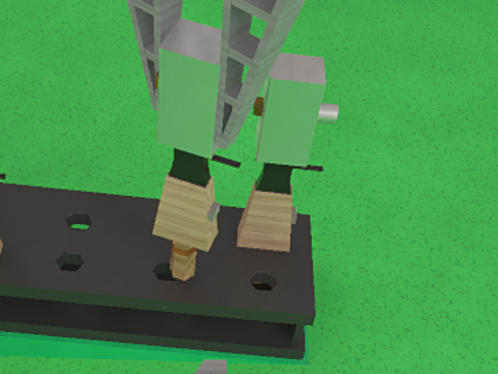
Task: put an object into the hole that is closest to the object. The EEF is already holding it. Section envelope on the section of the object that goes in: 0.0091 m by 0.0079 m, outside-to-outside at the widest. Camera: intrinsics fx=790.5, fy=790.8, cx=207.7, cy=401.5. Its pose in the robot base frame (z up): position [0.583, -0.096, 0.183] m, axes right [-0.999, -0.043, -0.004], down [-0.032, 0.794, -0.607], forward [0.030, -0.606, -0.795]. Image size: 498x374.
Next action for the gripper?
Swing the object's back end 4 degrees away from the viewer, pivoting on its leading end. Twist it 17 degrees anticlockwise, as seen from its back end. Move the object 5 mm to the left and 1 mm away from the viewer. Then guide it straight in.
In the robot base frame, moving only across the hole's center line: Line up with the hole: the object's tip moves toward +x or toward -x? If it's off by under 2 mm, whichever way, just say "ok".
+x
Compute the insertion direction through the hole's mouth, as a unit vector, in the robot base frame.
[0.10, 0.00, -1.00]
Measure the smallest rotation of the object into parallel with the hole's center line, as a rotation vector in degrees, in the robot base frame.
[4, -1, 0]
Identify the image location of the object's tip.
(182, 271)
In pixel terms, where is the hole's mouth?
(167, 271)
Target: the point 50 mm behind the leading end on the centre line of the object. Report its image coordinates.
(190, 159)
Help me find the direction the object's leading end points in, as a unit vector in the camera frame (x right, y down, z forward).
[-0.08, 0.55, 0.83]
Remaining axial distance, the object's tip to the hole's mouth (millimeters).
2 mm
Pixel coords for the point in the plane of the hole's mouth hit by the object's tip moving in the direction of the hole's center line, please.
(182, 274)
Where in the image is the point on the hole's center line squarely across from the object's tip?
(167, 268)
